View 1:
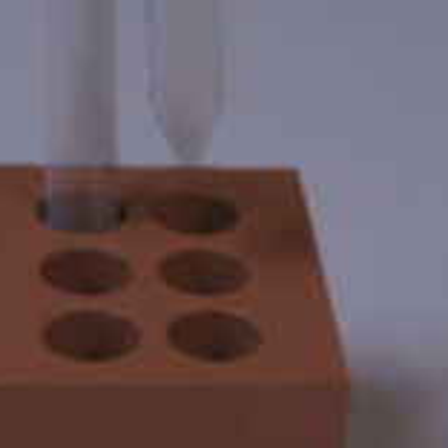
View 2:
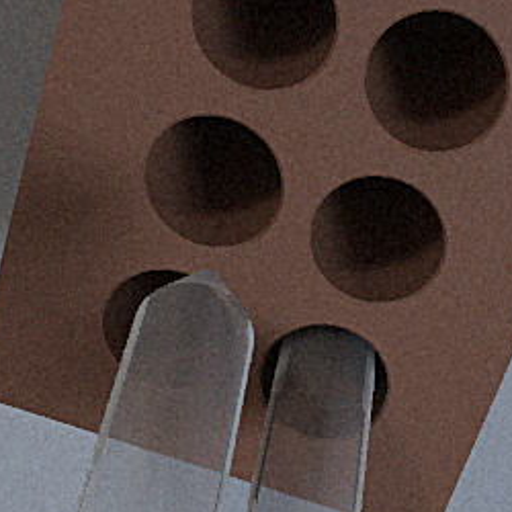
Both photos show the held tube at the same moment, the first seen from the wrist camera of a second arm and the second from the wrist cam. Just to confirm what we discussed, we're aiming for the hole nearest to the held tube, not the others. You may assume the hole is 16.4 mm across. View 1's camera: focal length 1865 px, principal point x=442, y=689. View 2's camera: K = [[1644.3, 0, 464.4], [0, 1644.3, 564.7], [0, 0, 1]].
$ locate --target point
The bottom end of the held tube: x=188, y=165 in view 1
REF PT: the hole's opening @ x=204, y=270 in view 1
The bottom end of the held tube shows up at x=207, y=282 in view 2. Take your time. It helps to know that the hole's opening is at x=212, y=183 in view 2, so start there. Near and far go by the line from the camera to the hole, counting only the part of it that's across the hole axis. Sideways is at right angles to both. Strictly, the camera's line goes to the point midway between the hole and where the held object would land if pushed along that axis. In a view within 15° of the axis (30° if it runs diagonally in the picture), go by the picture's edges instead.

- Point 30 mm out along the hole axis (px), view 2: x=175, y=287
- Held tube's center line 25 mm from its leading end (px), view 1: x=185, y=21
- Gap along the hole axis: 18 mm

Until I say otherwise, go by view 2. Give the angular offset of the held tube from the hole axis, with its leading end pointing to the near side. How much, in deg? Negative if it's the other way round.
4.7
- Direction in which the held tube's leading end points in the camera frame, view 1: [-0.06, 0.78, 0.62]
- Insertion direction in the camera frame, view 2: [0.00, -0.55, 0.83]
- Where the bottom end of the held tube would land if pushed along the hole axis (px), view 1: x=186, y=259
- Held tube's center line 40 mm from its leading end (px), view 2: x=154, y=494

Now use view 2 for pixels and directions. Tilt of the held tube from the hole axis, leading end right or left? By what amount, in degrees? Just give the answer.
Left, 2.0°

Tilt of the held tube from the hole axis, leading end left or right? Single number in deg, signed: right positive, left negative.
-2.0

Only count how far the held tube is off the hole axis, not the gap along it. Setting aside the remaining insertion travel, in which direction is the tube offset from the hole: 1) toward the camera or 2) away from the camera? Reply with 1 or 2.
2

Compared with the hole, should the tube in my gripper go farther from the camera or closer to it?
It should go closer to the camera.
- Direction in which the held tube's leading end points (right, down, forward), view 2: [0.00, -0.62, 0.78]
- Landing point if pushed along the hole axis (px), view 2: x=227, y=220
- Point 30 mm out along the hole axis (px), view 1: x=208, y=113
